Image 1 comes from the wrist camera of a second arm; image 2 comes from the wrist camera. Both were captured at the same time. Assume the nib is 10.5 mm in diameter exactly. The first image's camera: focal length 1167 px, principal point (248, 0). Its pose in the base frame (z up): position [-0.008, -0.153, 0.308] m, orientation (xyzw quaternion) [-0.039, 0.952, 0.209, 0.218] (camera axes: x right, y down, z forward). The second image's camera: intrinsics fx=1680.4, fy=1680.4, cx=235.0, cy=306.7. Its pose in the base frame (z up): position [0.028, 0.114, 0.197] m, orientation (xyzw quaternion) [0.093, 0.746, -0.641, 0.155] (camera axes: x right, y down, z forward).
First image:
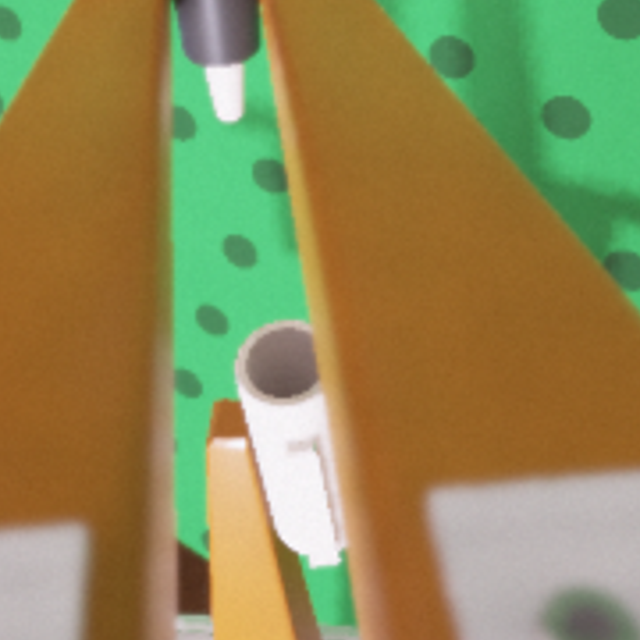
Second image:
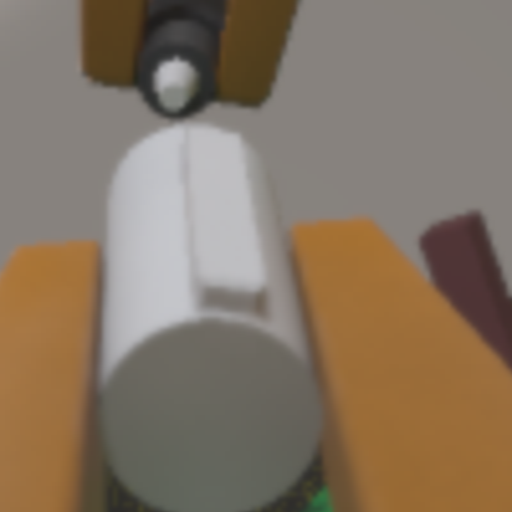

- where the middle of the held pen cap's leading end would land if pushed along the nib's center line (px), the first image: (259, 107)
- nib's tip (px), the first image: (230, 112)
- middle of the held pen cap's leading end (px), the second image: (192, 203)
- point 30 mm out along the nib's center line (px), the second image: (161, 153)
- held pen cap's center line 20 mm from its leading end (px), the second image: (199, 290)
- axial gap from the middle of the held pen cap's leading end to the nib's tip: 46.7 mm
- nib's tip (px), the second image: (173, 97)
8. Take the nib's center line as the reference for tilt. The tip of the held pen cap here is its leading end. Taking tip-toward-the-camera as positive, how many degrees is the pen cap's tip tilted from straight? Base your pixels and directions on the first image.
5 degrees
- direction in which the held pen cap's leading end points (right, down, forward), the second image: [-0.05, -0.40, 0.92]
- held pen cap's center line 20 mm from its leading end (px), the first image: (302, 437)
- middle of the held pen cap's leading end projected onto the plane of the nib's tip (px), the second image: (203, 104)
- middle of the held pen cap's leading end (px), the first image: (285, 361)
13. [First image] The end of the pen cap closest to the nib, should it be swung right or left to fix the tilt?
It should be swung right.
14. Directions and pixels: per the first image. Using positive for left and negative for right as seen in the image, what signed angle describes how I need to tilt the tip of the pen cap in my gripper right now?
-4°
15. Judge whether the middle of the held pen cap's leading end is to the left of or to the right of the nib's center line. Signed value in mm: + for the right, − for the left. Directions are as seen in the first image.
3.6
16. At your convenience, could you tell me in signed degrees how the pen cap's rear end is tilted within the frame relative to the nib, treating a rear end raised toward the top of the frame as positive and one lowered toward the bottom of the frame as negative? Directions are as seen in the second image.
-6°
